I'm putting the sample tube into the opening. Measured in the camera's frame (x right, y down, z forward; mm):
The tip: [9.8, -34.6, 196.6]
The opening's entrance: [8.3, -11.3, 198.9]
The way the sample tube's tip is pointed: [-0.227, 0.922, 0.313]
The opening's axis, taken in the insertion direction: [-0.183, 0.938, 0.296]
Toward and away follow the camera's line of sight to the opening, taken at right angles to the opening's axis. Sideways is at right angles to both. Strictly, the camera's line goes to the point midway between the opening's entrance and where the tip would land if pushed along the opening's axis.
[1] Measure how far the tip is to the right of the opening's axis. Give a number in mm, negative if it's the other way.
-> -3

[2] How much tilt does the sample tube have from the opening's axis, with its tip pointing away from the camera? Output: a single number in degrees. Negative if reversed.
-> 1.0

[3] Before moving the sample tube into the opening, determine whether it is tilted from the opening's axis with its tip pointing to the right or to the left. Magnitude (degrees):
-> left, 2.7°

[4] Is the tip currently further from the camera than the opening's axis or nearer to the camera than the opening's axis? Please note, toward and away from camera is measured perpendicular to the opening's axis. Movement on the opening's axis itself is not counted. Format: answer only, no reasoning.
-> further
